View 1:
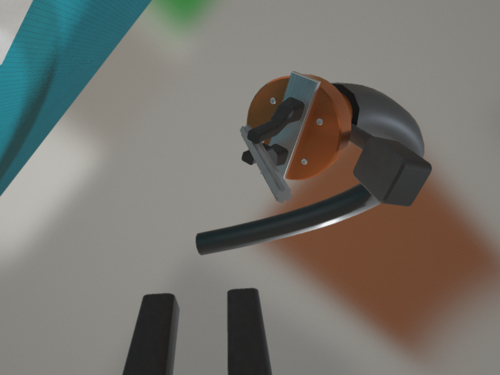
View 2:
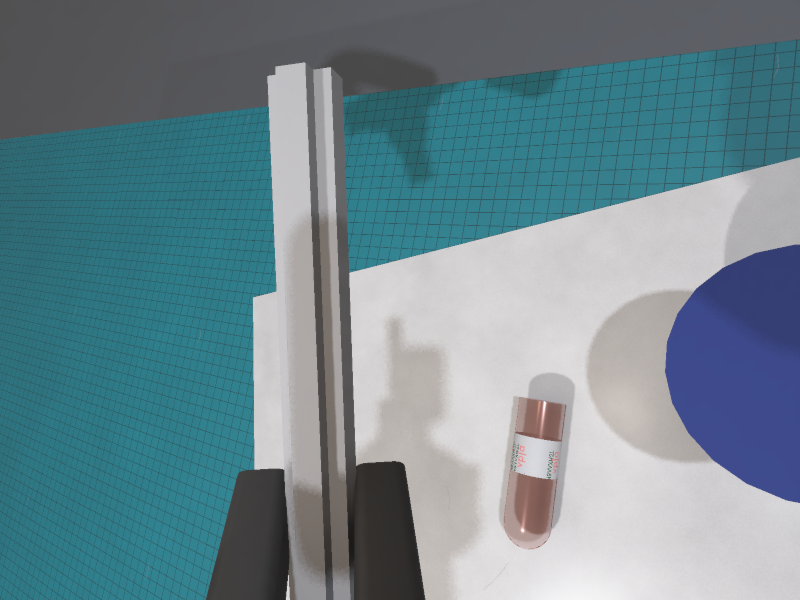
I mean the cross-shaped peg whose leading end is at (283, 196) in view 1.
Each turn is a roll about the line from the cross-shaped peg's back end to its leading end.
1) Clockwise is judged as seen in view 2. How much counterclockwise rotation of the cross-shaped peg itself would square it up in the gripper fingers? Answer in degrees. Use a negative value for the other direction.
-16
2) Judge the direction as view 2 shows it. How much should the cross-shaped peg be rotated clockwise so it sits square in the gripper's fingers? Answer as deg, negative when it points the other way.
+16
